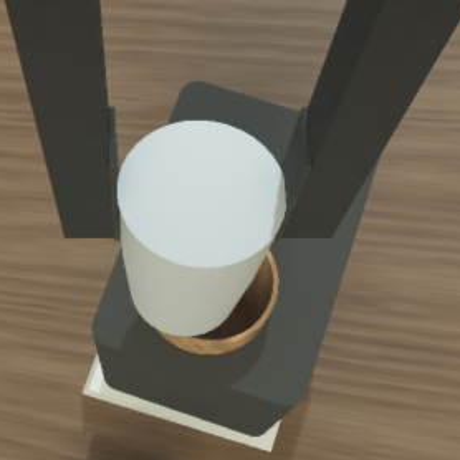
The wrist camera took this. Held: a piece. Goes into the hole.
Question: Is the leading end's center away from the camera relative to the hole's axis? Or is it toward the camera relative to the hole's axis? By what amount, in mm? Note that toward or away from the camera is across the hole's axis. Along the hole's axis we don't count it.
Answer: toward, 5 mm
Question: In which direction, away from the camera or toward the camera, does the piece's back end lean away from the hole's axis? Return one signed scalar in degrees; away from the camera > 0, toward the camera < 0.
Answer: +6
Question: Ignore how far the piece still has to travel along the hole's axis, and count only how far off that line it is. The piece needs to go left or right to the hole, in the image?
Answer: Right
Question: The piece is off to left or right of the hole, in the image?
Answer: Left
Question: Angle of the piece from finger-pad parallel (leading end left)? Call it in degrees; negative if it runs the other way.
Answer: +2
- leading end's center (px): (183, 286)
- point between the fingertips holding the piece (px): (197, 214)
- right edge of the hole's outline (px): (272, 292)
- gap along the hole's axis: 4 mm
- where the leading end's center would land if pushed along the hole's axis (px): (183, 292)
